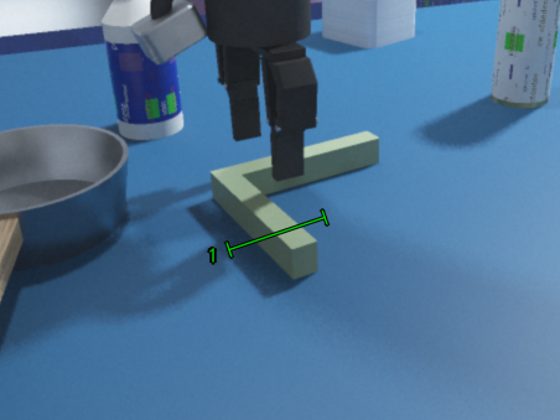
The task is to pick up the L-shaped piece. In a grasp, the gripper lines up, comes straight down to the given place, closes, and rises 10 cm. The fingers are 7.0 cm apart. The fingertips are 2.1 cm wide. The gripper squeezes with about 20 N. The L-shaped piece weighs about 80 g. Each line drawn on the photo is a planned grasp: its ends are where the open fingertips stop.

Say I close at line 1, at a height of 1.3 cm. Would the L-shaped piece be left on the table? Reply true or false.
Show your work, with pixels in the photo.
Open fingertips: [229, 249] and [324, 217]
Way in: clear.
The fingers overlap it by 0.9 cm from their tips.
Width at the pads: 1.7 cm
Once gripped, the pads press on it head-on.
Weight: about 80 g
Center of mass: [285, 189], 6.4 cm horizontally from the middle of where it's gripped
The pads can hold that.
Answer: false
